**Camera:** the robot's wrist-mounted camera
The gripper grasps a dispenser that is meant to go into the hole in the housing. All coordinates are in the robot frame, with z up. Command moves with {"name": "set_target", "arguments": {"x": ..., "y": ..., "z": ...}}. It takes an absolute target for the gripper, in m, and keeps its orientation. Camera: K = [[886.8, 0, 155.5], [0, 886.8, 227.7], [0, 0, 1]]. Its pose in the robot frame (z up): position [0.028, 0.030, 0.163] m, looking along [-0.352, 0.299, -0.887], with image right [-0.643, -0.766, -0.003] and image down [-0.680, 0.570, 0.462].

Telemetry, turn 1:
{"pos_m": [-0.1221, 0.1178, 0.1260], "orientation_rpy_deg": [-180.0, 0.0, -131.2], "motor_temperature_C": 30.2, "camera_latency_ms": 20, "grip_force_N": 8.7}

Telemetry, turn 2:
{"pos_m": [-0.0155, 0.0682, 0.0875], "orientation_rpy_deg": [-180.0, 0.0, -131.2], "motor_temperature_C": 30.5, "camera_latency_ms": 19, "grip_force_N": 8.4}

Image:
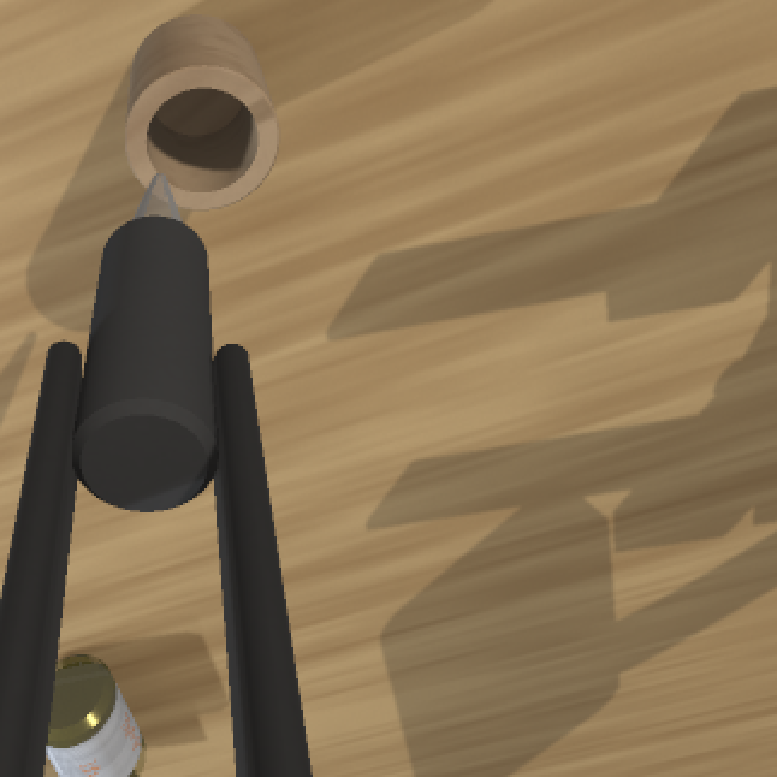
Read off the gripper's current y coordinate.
0.0682 m
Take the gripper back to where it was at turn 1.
{"name": "set_target", "arguments": {"x": -0.1221, "y": 0.1178, "z": 0.1260}}
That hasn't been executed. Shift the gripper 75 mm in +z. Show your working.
Now at [-0.0155, 0.0682, 0.0875]
Move by [0.0000, 0.0000, 0.0750]
x: -0.0155 + 0.0000 = -0.0155
y: 0.0682 + 0.0000 = 0.0682
z: 0.0875 + 0.0750 = 0.1625
Answer: {"name": "set_target", "arguments": {"x": -0.0155, "y": 0.0682, "z": 0.1625}}
